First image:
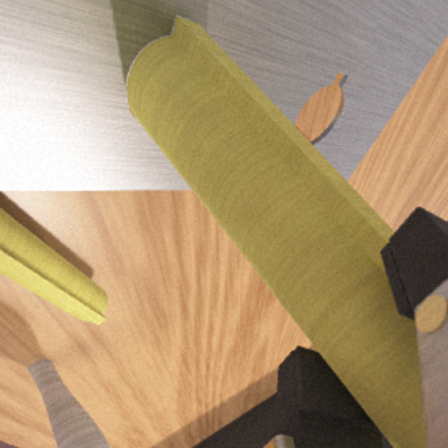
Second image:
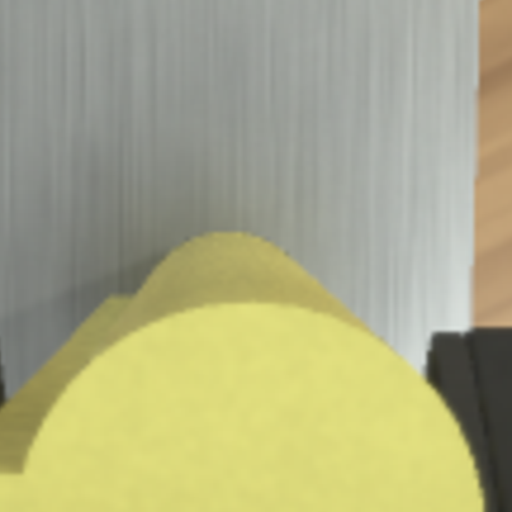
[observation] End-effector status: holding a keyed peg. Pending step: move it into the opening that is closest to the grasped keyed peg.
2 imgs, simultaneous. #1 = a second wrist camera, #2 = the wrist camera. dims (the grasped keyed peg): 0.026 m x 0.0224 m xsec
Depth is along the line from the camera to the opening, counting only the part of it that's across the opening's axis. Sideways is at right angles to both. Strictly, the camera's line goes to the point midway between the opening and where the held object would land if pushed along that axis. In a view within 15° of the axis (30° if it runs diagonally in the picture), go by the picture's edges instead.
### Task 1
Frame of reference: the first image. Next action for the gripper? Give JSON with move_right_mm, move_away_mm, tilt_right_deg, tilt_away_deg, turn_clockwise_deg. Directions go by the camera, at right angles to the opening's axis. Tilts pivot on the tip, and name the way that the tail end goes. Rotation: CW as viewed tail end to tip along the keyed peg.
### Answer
{"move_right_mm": -0.1, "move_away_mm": -0.1, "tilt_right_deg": 0, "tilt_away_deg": 0, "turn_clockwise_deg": 0}
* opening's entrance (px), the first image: (168, 86)
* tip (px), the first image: (168, 86)
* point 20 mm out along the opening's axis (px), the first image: (210, 137)
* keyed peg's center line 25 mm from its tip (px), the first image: (223, 151)
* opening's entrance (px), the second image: (227, 321)
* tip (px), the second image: (227, 321)
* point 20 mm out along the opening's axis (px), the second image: (229, 339)
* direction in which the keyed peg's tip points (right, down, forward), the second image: [0.01, -0.08, 1.00]
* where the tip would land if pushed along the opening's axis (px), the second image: (227, 320)
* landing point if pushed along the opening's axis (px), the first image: (168, 86)
